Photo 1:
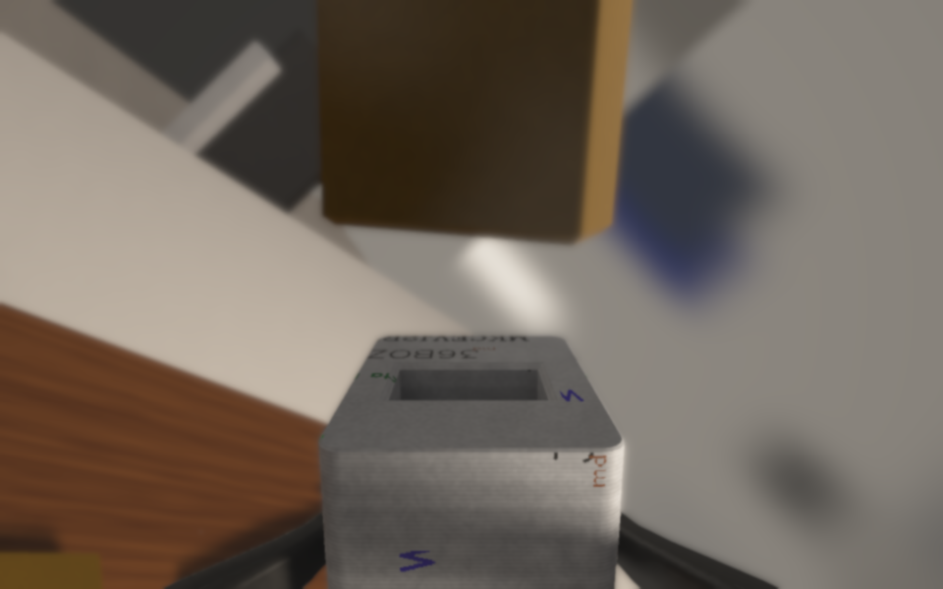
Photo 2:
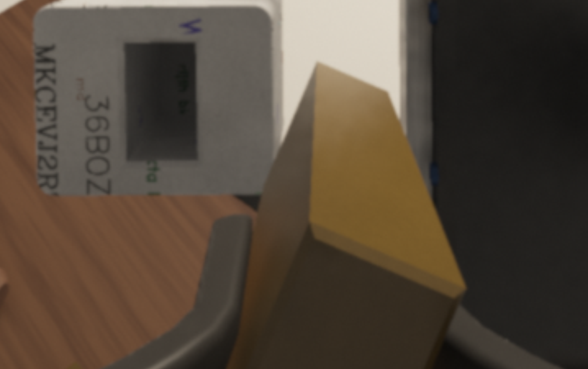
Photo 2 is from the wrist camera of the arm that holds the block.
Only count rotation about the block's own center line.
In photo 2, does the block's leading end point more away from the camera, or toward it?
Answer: Away
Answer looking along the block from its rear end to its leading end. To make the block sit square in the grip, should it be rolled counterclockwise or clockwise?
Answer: Counterclockwise
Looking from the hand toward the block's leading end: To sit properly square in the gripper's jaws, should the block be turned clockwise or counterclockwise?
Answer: Counterclockwise
